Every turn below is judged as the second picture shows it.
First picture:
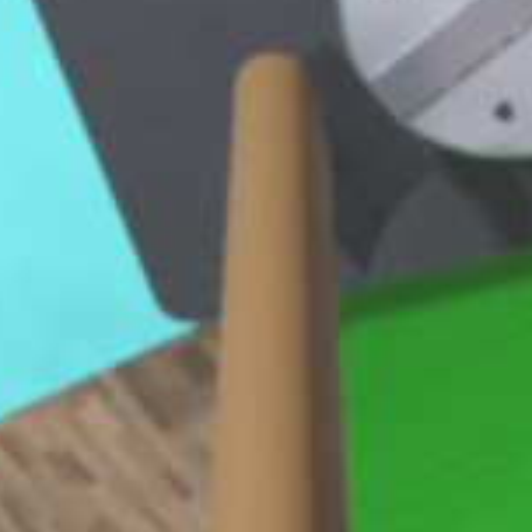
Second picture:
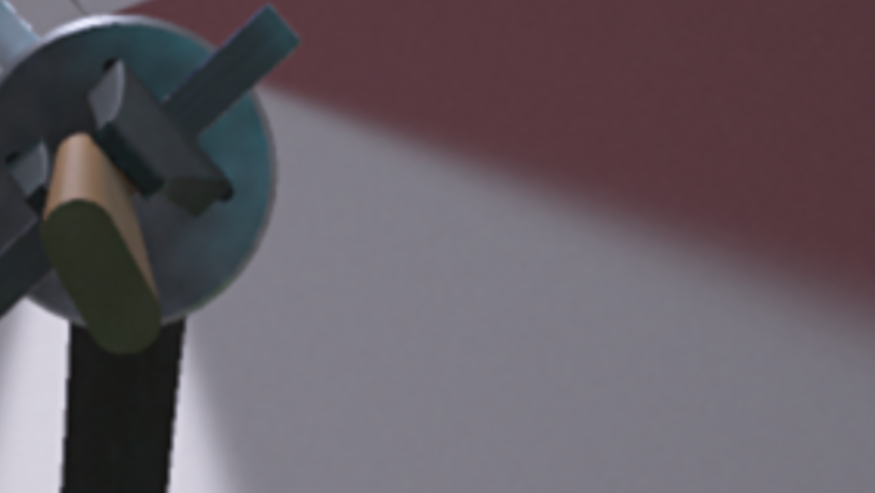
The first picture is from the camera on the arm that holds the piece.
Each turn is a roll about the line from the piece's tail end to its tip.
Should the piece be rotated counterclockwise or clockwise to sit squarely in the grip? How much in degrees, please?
counterclockwise, 14 degrees
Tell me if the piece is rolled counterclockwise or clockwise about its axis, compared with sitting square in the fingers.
clockwise
